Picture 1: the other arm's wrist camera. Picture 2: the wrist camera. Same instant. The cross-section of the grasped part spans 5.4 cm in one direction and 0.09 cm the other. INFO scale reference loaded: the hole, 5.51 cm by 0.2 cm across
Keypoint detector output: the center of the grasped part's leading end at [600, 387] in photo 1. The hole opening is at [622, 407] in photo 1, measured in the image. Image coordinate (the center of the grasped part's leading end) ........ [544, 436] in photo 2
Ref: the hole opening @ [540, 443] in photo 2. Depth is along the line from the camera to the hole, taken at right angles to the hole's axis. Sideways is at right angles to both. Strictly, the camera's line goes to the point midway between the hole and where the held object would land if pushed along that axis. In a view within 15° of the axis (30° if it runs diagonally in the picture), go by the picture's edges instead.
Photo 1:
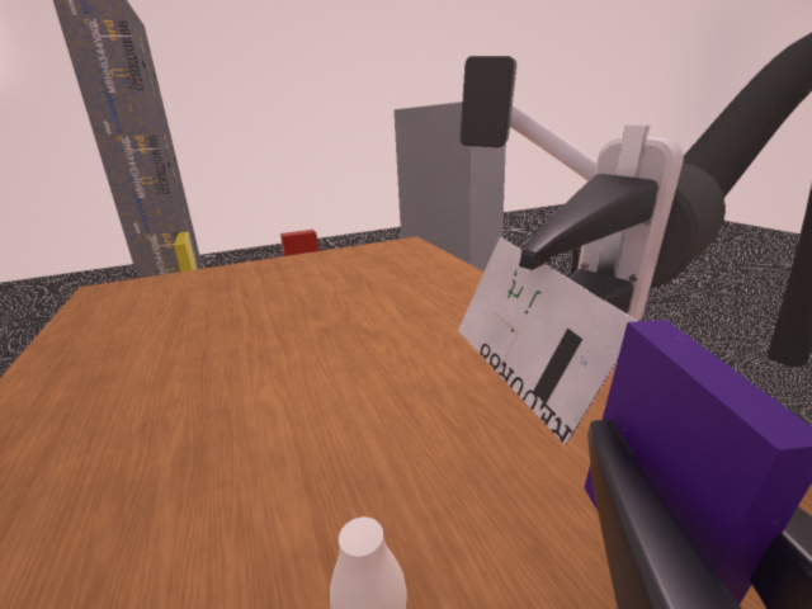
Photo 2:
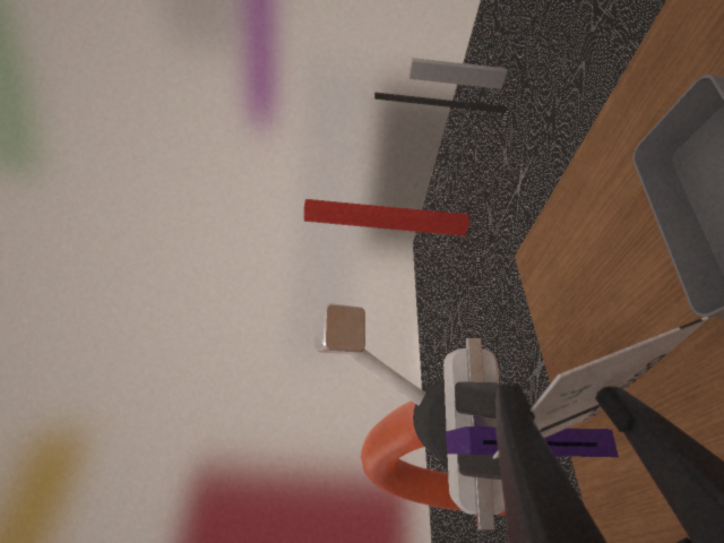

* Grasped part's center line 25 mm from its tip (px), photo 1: [555, 349]
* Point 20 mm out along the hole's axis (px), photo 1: [592, 373]
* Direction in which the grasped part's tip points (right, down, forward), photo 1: [0.38, 0.46, -0.80]
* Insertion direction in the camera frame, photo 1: [0.13, 0.45, -0.88]
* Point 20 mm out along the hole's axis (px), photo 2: [559, 442]
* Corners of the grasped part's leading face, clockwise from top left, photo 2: [495, 456], [589, 416], [591, 417], [496, 458]
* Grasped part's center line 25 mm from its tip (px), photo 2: [563, 417]
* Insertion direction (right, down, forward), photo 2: [0.00, 0.42, 0.91]
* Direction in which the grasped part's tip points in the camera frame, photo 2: [0.04, 0.64, 0.77]
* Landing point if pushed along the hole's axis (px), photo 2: [536, 437]
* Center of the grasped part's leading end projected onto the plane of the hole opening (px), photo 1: [615, 405]
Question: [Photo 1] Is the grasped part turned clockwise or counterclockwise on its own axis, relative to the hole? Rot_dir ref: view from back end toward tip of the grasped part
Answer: Counterclockwise
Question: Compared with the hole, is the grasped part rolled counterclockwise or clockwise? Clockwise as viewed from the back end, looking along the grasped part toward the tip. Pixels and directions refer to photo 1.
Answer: Counterclockwise
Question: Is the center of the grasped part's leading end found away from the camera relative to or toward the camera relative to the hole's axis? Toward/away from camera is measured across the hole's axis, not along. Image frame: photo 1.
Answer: Toward
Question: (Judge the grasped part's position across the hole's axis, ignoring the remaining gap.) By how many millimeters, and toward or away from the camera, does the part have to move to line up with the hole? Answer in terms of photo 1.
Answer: 3 mm away from the camera.
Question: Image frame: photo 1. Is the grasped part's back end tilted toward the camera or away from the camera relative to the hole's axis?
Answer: Toward
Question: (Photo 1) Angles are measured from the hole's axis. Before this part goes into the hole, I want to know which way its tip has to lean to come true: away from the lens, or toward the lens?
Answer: Toward the lens
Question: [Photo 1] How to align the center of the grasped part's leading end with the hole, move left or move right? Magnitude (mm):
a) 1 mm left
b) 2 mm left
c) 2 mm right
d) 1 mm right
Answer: d
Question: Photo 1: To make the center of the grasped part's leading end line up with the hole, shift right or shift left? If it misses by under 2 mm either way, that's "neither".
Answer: neither
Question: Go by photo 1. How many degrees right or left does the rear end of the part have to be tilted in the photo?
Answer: 9° right.
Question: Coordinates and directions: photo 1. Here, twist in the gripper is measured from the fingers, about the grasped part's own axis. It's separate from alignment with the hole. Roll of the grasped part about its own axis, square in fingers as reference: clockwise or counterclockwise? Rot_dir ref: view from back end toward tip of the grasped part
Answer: Counterclockwise
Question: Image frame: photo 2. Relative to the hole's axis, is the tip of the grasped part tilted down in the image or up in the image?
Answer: Down
